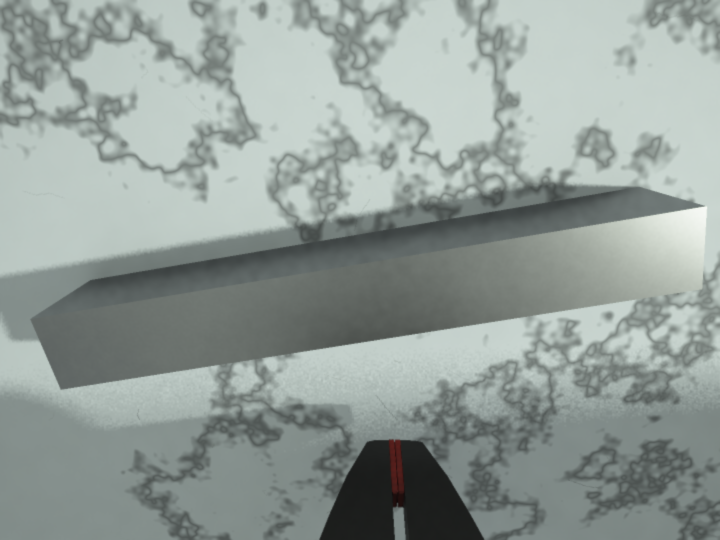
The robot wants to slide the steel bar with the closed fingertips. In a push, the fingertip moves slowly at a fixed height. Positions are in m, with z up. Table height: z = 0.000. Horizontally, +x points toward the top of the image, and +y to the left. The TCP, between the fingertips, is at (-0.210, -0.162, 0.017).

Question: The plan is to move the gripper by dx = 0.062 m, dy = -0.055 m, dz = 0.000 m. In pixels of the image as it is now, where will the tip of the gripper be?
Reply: (627, 235)

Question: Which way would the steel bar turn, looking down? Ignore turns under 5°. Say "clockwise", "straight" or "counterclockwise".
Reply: counterclockwise

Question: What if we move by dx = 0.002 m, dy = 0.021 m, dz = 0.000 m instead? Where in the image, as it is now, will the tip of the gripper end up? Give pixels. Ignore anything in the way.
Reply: (320, 441)
